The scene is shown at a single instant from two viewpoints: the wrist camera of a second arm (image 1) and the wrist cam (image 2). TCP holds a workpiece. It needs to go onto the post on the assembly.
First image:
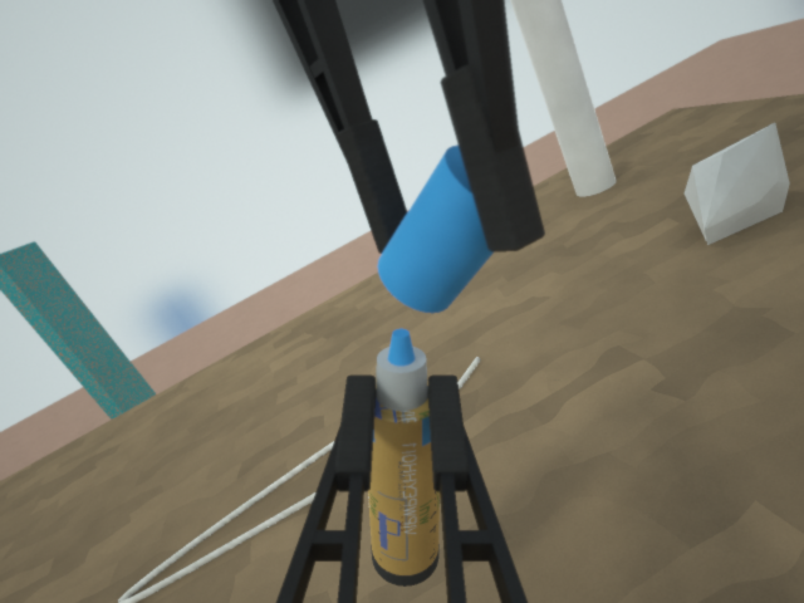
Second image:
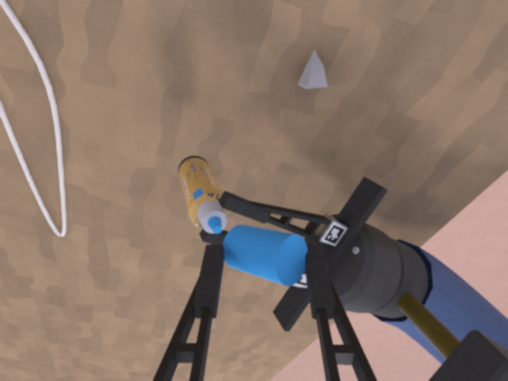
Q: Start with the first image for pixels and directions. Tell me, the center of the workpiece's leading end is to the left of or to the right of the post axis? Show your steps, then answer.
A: Leading end at [415, 280], post at [400, 333]
Gap along the axis ≈ 17.6 mm
Pushed straight on, it lands at [415, 343]
Its miss has a component of 14.9 px right
Scale that way ≈ 3.9 px/mm
Offset = 14.9 / 3.9 = 3.8 mm
=> Right

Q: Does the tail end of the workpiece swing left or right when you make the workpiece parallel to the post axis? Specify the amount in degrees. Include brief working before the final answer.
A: Leading end at [415, 280]
20 mm back along its center line: [460, 218]
If it were straight, that would be at [415, 196]
The difference has a component of 43.6 px right
At about 4.69 px/mm, that's 43.6 / 4.69 = 9.3 mm
Its tail end leans asin(9.3 / 20) = 28° that way, so its leading end points left
=> Left, 28 deg

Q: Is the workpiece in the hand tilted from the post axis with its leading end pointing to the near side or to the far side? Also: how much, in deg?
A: Far side, 18 deg

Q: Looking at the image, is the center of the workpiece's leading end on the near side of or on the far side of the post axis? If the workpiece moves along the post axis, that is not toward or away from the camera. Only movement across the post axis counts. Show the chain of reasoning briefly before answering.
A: The first image: leading end at [415, 280], post at [400, 333]
The second image: leading end at [238, 246], post at [217, 229]
Let g be the gap along the axis, d the offset away from the first image's camera, and s the offset to the right in the first image
s ≈ 3.8 mm
In the first image it looks 12.4 mm out along the axis: 0.85 g + 0.52 d - 0.01 s = 12.4
In the second image it looks 10.5 mm out along the axis: 0.54 g - 0.63 d - 0.56 s = 10.5
Solving: g = 17.6 mm, d = -4.9 mm
=> Near side
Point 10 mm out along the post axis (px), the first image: [400, 299]
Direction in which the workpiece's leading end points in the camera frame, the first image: [-0.45, 0.62, 0.64]
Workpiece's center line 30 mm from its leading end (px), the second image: [291, 259]
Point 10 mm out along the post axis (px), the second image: [221, 240]
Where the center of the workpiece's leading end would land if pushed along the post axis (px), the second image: [229, 227]

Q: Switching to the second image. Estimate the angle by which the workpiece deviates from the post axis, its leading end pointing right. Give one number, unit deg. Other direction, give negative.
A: -32

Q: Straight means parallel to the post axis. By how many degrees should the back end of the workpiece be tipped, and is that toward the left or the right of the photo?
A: 32°, toward the left.
